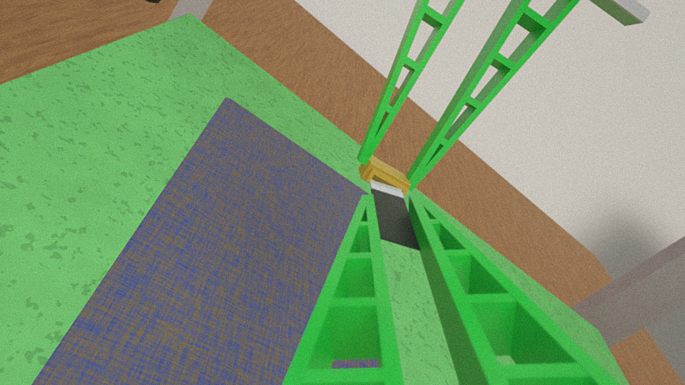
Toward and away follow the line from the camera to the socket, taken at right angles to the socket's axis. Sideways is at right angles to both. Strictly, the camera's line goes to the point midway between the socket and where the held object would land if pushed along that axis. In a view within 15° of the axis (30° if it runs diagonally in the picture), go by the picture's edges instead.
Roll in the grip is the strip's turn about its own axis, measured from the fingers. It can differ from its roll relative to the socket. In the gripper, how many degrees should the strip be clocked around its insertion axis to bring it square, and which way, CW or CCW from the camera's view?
20° CCW

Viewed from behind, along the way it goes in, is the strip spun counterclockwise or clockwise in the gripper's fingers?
clockwise

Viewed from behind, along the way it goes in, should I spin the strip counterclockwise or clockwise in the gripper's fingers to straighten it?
counterclockwise

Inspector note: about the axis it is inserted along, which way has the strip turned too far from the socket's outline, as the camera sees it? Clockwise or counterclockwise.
counterclockwise

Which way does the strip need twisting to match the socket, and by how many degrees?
Clockwise, 12°

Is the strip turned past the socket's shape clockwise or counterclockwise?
counterclockwise

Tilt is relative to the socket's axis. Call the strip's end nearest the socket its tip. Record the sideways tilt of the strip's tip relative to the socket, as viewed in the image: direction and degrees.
Right, 3°

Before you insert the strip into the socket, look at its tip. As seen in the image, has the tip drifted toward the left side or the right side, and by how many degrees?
The right side, 3 degrees

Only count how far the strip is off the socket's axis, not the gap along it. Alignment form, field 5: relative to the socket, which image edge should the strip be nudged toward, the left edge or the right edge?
Right edge

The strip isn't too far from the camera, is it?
No, it isn't.

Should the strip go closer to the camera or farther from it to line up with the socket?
Farther

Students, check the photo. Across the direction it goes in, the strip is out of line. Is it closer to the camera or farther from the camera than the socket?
Closer
